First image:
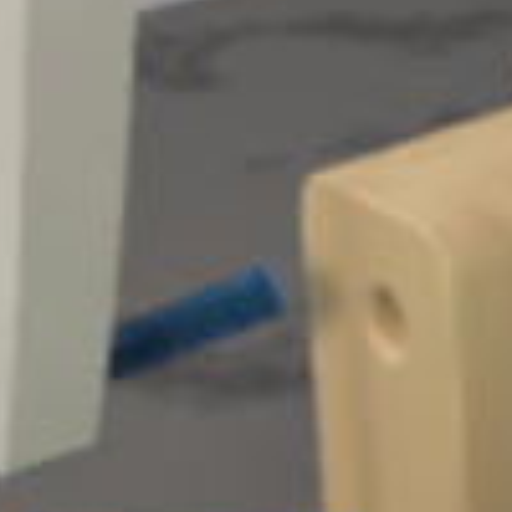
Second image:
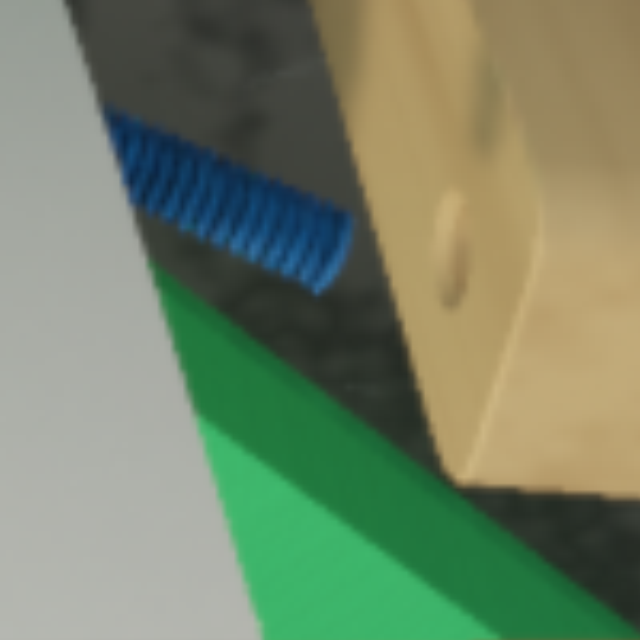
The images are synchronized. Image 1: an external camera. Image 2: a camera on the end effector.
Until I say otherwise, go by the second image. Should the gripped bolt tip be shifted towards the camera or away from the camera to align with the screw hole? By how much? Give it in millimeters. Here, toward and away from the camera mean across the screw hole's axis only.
Away, 6.9 mm
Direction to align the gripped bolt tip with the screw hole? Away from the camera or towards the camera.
Away
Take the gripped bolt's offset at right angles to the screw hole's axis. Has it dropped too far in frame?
Yes
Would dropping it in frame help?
No
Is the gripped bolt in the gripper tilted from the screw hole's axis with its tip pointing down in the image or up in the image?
Down
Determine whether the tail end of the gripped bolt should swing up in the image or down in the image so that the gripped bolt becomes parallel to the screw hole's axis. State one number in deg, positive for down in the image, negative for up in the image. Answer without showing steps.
20
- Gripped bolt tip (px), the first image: (275, 290)
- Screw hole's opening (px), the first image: (385, 323)
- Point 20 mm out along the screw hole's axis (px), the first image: (210, 387)
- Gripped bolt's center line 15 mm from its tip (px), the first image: (129, 348)
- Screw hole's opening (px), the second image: (451, 249)
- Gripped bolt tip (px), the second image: (334, 251)
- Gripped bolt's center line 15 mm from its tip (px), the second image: (125, 158)
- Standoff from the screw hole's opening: 9.7 mm
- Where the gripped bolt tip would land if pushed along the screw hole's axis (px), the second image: (483, 262)
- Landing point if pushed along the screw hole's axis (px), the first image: (359, 260)
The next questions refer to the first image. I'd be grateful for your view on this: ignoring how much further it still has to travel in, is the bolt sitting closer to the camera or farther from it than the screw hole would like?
farther
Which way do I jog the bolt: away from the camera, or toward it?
toward
